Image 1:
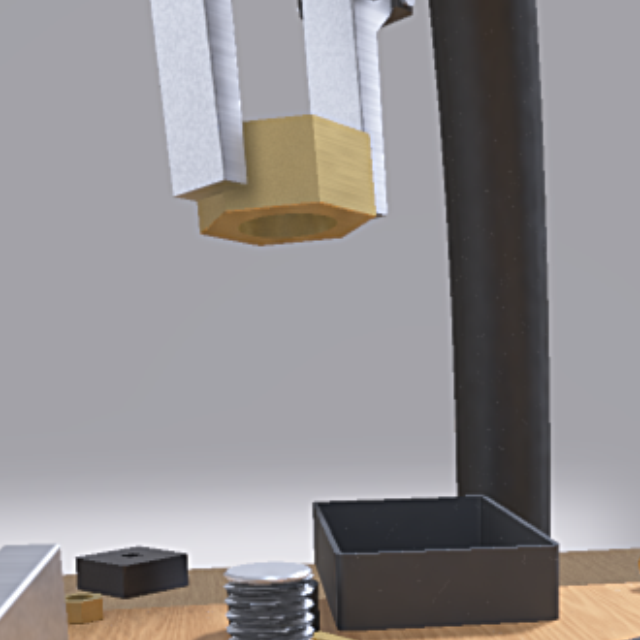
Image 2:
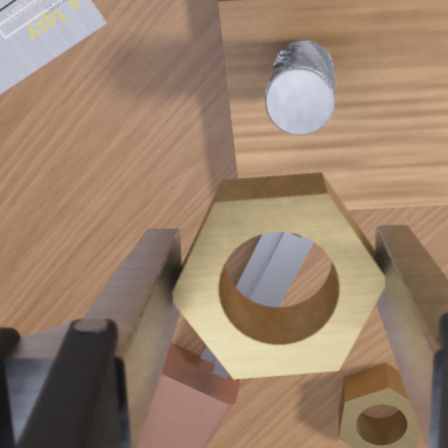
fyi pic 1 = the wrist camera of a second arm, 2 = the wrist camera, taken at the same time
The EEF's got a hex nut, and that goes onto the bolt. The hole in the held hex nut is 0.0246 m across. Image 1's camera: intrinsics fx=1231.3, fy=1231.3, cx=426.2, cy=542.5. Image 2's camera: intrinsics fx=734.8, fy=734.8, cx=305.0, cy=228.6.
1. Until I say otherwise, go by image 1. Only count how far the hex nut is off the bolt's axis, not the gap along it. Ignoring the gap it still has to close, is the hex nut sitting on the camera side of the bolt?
Yes
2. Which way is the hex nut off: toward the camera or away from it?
Toward the camera, 10 mm.
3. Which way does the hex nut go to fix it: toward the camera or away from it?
Away from the camera, 10 mm.
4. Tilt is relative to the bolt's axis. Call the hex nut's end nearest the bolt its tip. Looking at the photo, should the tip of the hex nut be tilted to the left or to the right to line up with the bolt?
To the left.
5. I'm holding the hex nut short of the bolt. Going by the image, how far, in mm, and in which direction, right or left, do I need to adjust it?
8 mm, left
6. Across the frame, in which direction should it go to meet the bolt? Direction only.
left
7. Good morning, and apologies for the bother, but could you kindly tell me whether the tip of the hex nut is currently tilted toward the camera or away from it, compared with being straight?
Toward
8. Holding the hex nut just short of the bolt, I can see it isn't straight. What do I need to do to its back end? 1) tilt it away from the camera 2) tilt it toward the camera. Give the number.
2
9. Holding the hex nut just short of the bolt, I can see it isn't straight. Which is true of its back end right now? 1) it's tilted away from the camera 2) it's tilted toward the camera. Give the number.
1
